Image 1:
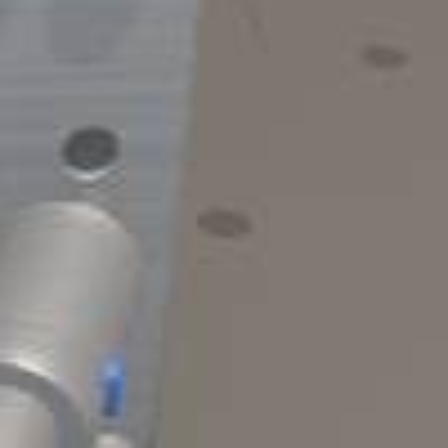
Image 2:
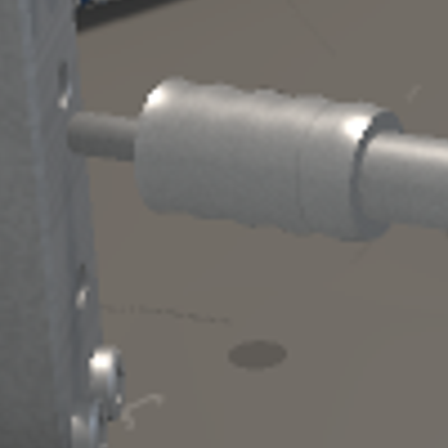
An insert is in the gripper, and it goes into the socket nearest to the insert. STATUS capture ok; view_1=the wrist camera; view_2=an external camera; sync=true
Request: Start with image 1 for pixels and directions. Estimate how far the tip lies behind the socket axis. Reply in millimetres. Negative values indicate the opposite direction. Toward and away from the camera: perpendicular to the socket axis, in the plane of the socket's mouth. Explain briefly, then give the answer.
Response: Image 1: tip at [90, 208], socket at [90, 152]
Image 2: tip at [76, 132], socket at [63, 85]
Let g be the gap along the axis, d the offset away from image 1's camera, and s the offset to the right in image 1
s ≈ -1.4 mm
In image 1 it looks 4.1 mm out along the axis: 0.53 g + 0.85 d + 0.01 s = 4.1
In image 2 it looks 1.2 mm out along the axis: 0.98 g + 0.14 d + 0.15 s = 1.2
Solving: g = 0.8 mm, d = 4.3 mm
Final answer: 4.3
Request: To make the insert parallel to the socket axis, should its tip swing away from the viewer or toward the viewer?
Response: Toward
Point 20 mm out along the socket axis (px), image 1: [140, 300]
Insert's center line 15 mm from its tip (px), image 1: [50, 312]
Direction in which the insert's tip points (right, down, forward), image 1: [0.28, -0.55, 0.79]
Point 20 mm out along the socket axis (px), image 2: [290, 83]
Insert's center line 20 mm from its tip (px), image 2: [277, 161]
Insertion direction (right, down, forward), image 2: [-0.98, 0.01, 0.21]
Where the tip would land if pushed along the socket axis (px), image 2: [68, 132]
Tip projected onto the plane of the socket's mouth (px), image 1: [88, 203]
